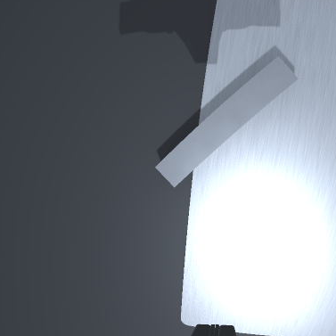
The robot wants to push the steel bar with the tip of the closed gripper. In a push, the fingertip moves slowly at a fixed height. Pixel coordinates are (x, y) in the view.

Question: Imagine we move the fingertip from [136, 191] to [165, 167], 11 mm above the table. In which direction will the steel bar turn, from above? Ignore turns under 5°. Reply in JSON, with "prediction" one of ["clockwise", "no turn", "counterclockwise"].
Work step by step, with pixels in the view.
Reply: In the view, it goes mostly right.
The center of mass is at [224, 121].
The push's line passes through the center of mass.
Pushing right, through the center of mass, slides it with almost no turn.
Answer: {"prediction": "no turn"}
